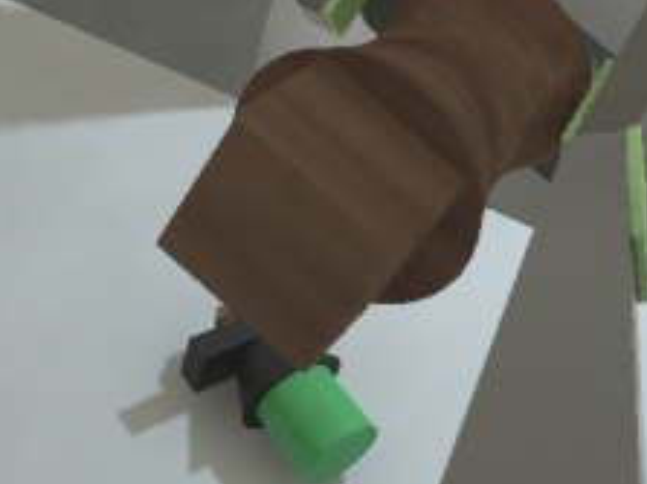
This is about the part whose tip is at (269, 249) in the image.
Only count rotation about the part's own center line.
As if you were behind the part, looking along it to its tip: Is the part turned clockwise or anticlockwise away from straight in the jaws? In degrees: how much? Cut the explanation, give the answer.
15° anticlockwise

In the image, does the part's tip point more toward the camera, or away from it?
toward
